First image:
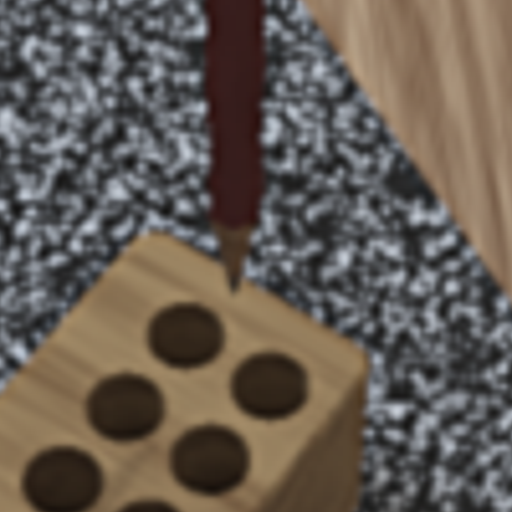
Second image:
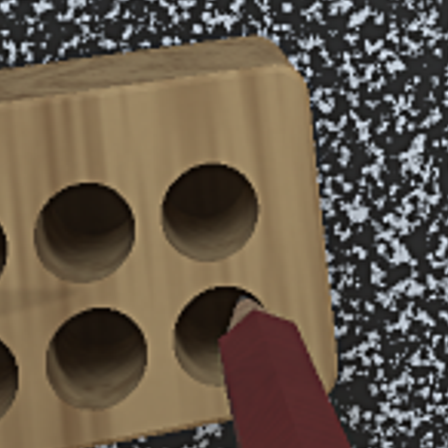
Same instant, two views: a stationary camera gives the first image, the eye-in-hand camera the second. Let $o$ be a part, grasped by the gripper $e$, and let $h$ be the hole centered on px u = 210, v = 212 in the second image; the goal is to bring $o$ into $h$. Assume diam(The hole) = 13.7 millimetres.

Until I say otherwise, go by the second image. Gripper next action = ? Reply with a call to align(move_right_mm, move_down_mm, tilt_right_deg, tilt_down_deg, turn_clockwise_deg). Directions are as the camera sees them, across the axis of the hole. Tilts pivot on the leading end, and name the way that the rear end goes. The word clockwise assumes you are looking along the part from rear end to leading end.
align(-3.7, -7.3, -2, 2, 0)
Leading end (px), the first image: (234, 291)
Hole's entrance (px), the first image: (186, 335)
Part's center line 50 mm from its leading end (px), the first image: (235, 94)
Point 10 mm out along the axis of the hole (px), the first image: (185, 302)
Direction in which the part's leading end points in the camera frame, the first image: [-0.01, 0.65, 0.76]
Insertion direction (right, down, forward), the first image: [-0.01, 0.62, 0.78]
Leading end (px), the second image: (242, 299)
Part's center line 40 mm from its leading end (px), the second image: (278, 408)
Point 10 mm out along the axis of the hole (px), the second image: (212, 229)
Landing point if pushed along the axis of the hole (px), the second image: (235, 264)
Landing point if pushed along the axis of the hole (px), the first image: (233, 346)
